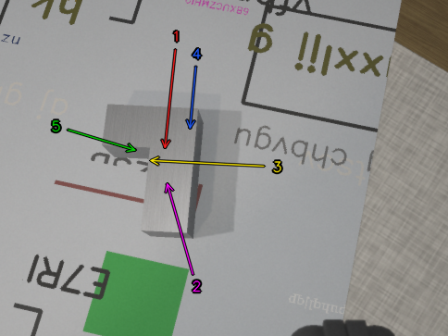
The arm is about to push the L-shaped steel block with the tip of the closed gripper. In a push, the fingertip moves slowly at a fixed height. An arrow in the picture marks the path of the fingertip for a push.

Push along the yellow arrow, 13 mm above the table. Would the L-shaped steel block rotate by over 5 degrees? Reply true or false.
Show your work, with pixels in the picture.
The push goes from (264, 166) to (150, 160).
In the picture, it goes mostly left.
The center of mass is at (163, 161).
The push's line passes through the center of mass.
Pushing left, through the center of mass, slides it with almost no turn.
Answer: false
